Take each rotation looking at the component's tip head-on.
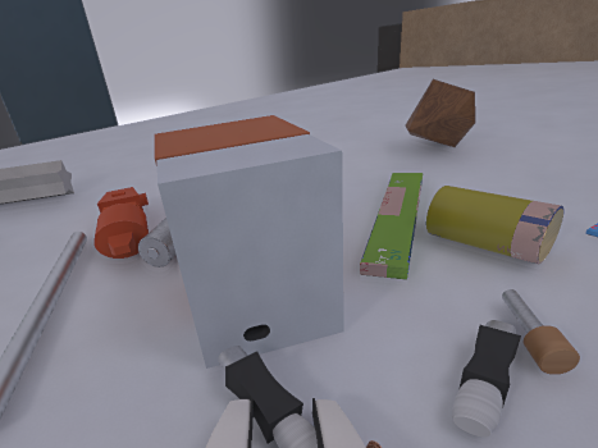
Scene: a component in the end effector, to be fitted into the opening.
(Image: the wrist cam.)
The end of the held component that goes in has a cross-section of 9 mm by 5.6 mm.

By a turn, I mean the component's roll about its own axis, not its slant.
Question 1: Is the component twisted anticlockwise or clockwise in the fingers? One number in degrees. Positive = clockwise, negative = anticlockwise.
-3
